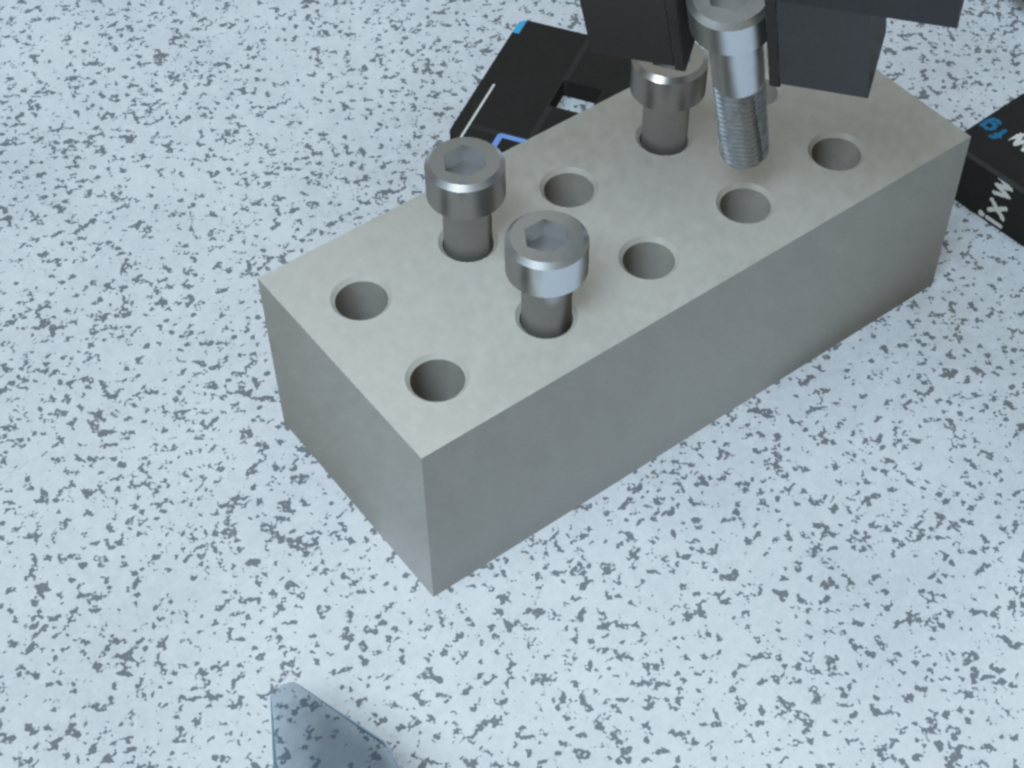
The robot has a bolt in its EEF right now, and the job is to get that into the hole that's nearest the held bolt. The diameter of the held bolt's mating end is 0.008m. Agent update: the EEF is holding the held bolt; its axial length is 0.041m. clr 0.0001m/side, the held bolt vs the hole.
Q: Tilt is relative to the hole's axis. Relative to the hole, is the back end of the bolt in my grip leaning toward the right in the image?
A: No
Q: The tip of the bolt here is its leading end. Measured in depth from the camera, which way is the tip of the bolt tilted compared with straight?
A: Away from the camera
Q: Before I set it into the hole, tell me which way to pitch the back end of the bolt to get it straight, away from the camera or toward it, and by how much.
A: Away from the camera by 18°
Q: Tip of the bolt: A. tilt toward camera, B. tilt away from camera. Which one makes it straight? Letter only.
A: A
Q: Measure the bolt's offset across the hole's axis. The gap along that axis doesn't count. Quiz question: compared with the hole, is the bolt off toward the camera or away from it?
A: Away from it
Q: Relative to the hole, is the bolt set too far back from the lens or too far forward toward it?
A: Too far back from the lens, 1 mm.
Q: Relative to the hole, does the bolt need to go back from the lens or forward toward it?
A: Forward toward the lens, 1 mm.
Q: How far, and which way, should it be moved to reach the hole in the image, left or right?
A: 1 mm right
